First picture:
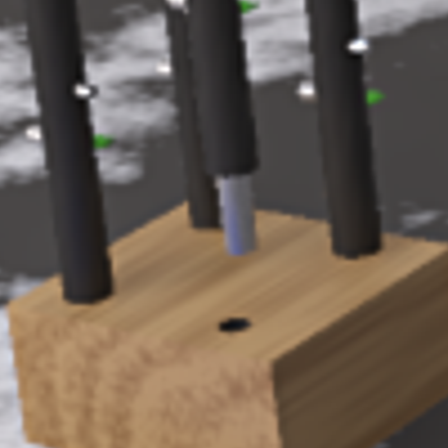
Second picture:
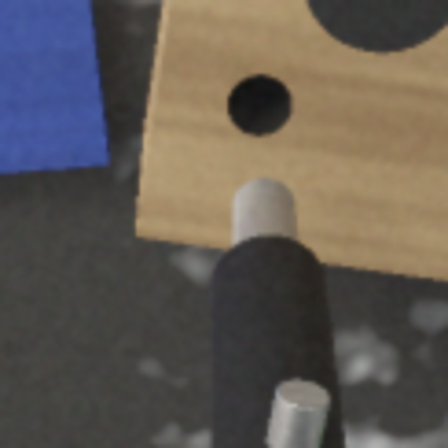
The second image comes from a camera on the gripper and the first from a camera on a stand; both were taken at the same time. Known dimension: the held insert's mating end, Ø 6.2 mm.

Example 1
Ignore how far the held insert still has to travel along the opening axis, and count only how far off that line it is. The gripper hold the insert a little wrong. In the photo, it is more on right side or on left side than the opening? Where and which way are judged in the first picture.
Right side
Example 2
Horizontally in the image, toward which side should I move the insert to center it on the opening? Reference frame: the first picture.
The left.
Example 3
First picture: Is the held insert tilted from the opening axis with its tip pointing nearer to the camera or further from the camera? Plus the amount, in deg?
0°
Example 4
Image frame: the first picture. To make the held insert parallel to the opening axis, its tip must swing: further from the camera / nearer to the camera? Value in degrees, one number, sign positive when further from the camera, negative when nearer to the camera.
0
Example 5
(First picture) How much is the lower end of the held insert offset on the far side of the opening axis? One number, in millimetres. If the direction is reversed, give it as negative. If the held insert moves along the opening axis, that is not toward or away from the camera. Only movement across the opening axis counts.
-1.9
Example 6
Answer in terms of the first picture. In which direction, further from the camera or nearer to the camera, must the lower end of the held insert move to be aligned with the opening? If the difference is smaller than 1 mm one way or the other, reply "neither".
Further
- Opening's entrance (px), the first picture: (234, 325)
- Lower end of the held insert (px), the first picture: (242, 249)
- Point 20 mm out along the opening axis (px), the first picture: (222, 229)
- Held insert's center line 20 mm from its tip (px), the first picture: (230, 151)
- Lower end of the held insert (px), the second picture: (264, 205)
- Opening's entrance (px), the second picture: (259, 105)
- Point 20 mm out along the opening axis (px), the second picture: (264, 187)
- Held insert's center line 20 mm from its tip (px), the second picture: (269, 304)
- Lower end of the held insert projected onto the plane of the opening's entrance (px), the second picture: (260, 139)
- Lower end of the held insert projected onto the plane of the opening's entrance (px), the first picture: (251, 327)
